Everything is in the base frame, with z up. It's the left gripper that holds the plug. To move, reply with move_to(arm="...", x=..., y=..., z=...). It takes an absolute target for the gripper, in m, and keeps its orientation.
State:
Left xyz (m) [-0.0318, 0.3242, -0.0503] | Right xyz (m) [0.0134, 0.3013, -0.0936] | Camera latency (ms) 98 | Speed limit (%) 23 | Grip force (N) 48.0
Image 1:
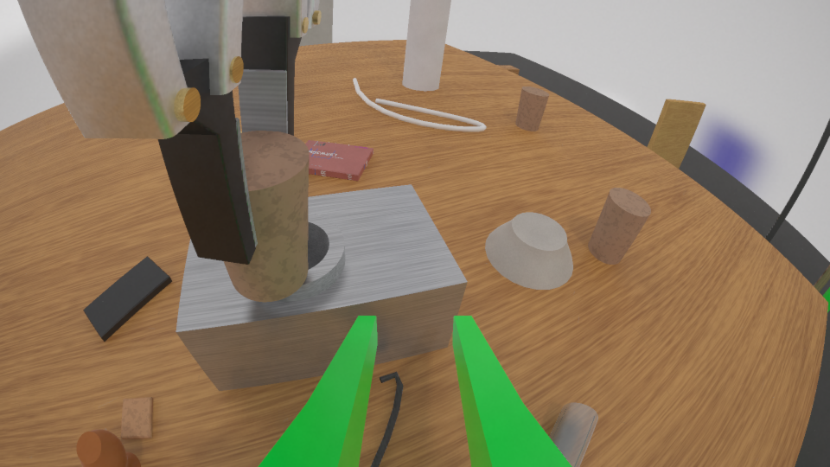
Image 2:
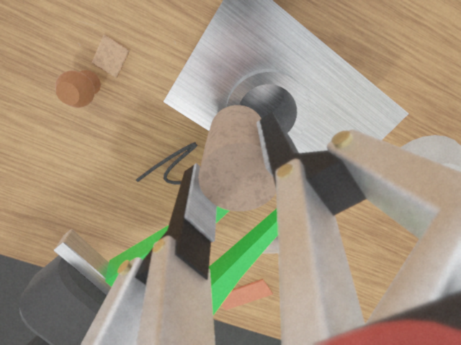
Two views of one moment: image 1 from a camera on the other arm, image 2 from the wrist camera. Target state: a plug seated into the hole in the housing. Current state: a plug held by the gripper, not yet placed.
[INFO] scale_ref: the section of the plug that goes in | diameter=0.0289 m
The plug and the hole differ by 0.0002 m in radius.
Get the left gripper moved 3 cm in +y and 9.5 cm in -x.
move_to(arm="left", x=-0.1268, y=0.3542, z=-0.0503)
